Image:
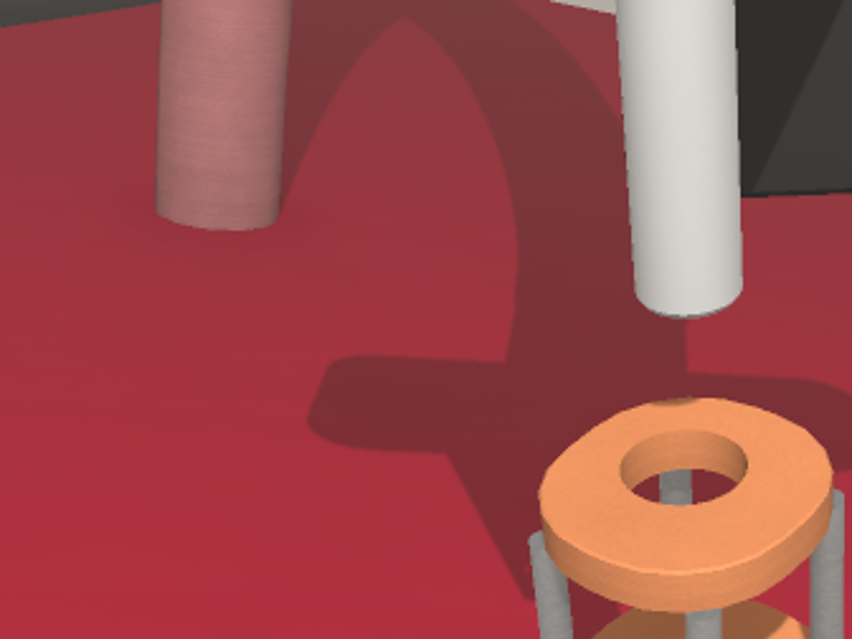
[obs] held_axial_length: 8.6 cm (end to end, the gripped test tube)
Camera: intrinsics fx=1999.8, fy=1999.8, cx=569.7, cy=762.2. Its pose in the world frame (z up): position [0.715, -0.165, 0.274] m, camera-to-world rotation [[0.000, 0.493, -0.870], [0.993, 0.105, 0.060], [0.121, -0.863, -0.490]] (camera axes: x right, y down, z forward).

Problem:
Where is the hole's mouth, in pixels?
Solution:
(683, 466)
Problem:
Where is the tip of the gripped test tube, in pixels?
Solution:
(689, 293)
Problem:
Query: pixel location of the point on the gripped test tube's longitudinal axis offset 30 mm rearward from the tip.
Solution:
(679, 85)
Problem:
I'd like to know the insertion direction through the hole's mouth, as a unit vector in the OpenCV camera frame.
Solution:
[0.08, 0.72, 0.69]
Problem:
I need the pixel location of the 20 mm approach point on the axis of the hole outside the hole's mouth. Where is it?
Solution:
(677, 348)
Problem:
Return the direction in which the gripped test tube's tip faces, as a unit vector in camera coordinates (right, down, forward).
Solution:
[0.08, 0.73, 0.68]
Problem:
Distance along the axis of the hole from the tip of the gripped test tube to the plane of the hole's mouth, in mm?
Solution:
26.5 mm
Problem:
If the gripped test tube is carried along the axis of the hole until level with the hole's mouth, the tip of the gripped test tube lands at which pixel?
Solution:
(696, 452)
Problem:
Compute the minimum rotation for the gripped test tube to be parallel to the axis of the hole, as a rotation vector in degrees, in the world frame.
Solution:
[0, 1, 0]
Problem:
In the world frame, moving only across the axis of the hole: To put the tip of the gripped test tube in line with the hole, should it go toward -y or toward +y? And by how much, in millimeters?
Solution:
-y, 1.9 mm
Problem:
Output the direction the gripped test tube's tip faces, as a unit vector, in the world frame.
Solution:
[-0.23, 0.20, -0.95]
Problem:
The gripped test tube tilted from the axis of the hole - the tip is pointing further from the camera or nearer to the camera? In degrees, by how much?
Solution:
nearer, 1°
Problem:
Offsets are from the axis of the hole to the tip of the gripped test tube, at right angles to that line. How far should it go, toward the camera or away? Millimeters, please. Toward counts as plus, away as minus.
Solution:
+3.4 mm
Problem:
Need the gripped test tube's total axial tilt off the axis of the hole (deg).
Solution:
1°
